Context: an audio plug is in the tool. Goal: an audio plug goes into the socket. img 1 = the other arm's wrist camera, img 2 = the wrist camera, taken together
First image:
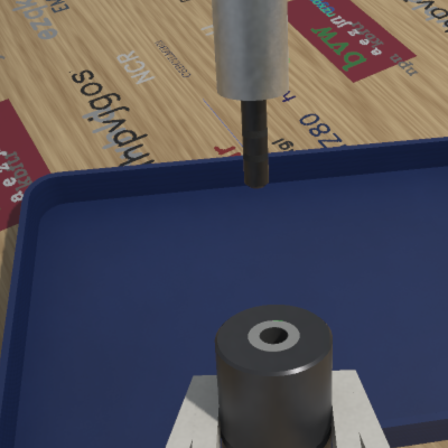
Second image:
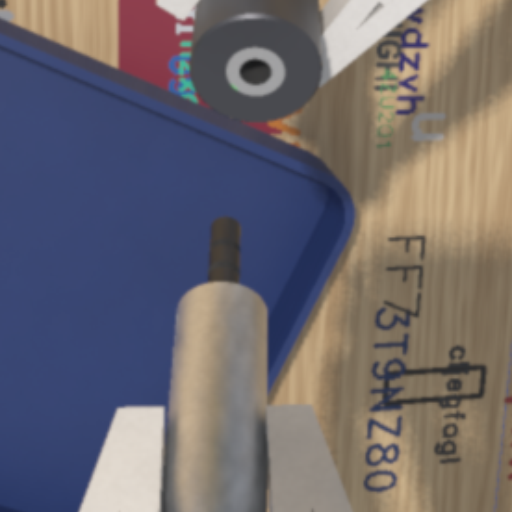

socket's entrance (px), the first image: (273, 335)
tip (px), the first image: (256, 185)
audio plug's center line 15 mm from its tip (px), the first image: (252, 82)
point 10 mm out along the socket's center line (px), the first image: (272, 275)
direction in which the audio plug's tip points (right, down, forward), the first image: [0.01, 0.91, 0.40]
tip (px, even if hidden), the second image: (225, 224)
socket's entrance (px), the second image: (255, 71)
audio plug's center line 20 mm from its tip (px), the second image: (220, 357)
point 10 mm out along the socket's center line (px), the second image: (253, 120)
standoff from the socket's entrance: 20.2 mm
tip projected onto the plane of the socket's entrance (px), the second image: (232, 118)
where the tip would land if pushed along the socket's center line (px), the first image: (260, 305)

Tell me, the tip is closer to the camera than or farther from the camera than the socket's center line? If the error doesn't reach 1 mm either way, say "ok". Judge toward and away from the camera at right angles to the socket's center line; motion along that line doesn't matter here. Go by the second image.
farther

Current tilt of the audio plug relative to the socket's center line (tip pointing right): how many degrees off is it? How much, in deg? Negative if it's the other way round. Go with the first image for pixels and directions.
0.4

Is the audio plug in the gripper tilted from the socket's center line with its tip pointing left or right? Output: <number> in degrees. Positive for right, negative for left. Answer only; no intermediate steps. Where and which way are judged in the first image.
0.4

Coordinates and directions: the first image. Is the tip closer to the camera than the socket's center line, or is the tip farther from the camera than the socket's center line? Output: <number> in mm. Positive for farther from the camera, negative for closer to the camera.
7.9

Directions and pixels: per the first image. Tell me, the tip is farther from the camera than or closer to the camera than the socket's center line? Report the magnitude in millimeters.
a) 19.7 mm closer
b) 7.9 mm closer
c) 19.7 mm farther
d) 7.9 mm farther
d
